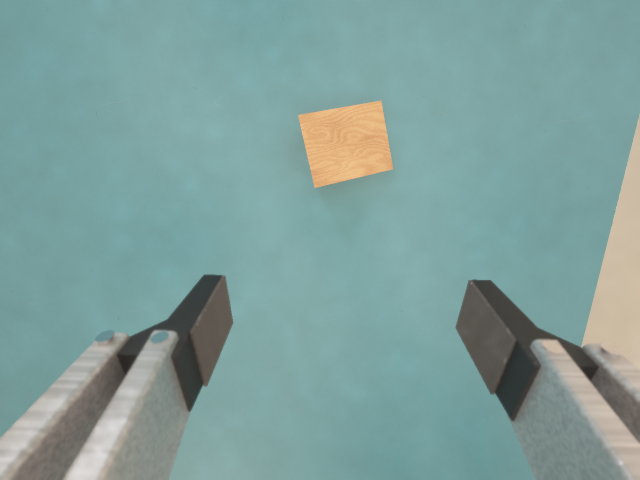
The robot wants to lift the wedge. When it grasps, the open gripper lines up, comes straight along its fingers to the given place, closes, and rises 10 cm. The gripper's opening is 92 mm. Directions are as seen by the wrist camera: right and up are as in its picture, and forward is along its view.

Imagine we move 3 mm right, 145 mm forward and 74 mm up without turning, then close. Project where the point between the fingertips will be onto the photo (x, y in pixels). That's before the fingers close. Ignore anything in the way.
(333, 185)

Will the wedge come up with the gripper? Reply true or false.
false
